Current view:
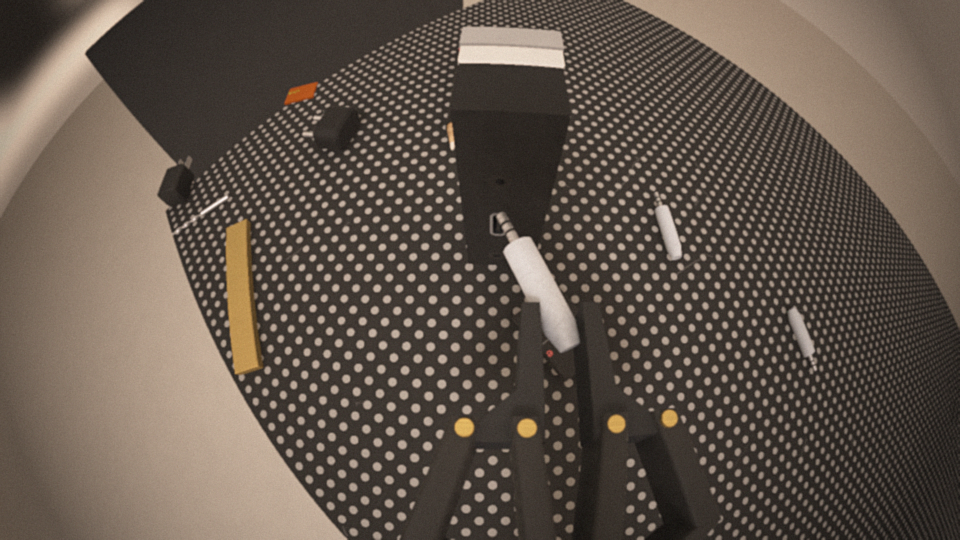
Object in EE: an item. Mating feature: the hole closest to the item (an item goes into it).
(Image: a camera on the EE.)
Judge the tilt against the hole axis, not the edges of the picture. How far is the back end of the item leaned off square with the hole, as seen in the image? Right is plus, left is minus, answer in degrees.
27°
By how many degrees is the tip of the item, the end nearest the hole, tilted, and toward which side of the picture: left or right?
27° to the left
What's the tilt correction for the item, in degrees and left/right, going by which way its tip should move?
27° right
